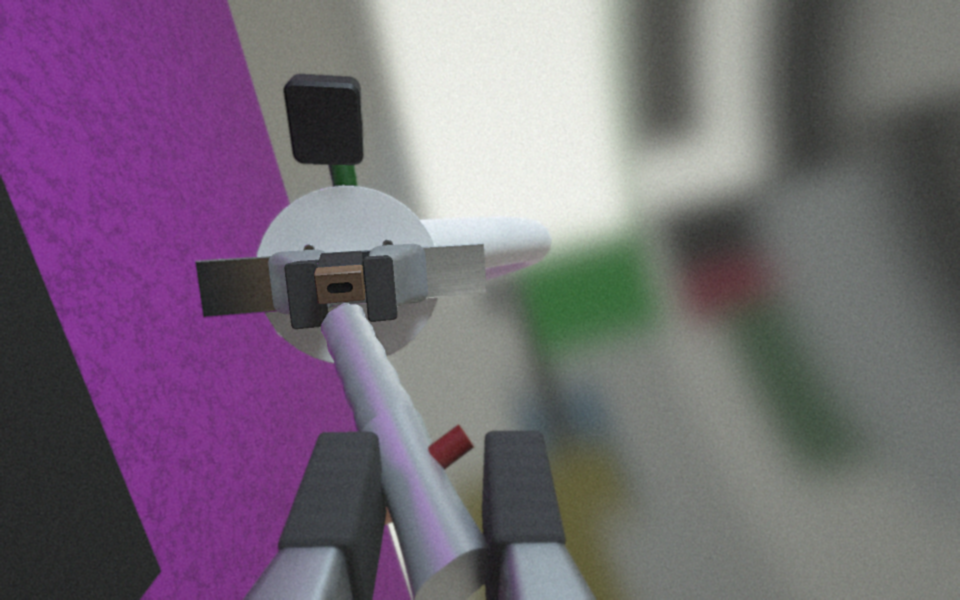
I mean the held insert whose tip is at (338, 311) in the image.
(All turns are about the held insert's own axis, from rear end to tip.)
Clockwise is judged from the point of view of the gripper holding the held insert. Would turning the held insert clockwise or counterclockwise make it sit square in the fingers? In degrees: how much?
clockwise, 26.3°

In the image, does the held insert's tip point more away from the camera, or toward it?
away

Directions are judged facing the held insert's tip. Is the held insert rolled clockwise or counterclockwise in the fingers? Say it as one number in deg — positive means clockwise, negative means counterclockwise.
26.3
